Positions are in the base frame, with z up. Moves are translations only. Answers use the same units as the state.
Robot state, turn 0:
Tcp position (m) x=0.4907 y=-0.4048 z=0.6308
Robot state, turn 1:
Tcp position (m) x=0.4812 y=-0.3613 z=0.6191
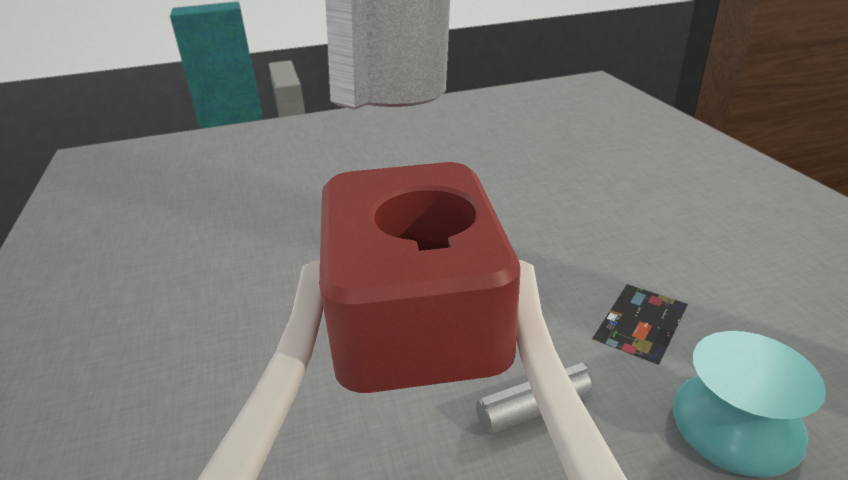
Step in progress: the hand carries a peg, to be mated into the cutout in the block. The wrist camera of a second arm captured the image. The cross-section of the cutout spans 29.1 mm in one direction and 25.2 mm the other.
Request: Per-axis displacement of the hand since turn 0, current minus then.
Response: x=-0.0095 y=0.0435 z=-0.0117
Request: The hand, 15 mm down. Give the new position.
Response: x=0.4812 y=-0.3613 z=0.6041
